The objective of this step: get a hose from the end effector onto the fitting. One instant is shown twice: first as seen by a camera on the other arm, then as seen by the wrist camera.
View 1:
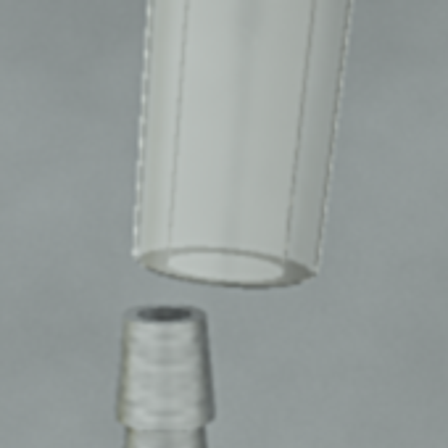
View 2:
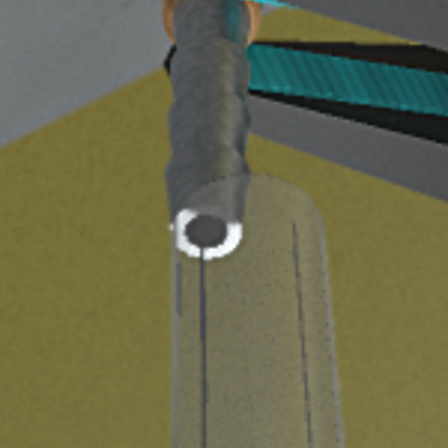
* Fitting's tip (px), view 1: (164, 314)
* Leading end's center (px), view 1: (225, 266)
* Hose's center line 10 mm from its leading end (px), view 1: (241, 100)
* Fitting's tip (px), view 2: (206, 231)
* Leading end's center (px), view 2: (247, 235)
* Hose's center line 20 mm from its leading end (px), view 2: (255, 407)
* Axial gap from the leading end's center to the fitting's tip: 3.6 mm
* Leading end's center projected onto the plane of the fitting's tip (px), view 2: (248, 205)
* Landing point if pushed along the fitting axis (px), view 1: (224, 321)
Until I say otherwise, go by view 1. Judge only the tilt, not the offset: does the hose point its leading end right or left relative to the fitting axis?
Left
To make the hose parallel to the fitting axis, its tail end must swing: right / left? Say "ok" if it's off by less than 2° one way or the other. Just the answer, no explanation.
Left
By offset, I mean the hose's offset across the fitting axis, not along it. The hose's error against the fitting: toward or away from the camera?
Toward
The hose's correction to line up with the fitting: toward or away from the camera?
Away
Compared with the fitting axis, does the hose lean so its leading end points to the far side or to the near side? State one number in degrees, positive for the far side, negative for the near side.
0
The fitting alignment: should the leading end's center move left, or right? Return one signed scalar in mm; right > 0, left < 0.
-4.1
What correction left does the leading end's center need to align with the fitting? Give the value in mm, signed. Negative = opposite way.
4.1
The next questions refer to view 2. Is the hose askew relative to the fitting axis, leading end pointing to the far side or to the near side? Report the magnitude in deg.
Far side, 4°
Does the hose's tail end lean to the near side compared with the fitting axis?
Yes
